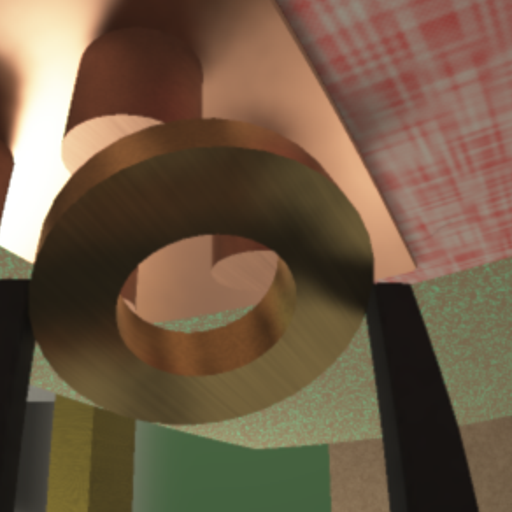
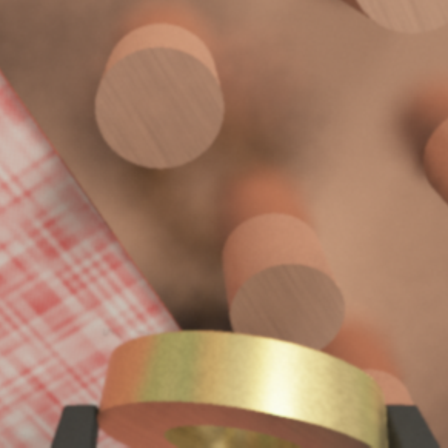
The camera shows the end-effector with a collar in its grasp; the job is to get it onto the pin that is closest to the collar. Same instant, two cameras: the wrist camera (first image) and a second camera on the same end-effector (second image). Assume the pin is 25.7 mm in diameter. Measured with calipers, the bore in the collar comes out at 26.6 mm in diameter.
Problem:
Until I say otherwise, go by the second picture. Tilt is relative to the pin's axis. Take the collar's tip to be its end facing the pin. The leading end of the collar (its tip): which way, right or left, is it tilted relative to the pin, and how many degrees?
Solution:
Right, 15.4°

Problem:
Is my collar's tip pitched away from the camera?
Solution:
No.

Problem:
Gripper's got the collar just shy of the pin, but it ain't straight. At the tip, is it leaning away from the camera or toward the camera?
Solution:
Toward

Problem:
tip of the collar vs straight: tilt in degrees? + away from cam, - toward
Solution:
-28.3°

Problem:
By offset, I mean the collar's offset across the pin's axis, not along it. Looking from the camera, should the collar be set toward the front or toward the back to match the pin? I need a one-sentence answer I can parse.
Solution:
It should be set toward the back.

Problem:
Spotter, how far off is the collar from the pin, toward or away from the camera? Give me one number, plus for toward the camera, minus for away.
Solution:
+3.2 mm

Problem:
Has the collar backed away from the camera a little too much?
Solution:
No

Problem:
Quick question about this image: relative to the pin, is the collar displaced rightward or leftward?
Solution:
It's displaced leftward.

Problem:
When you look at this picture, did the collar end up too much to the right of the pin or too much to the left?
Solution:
left
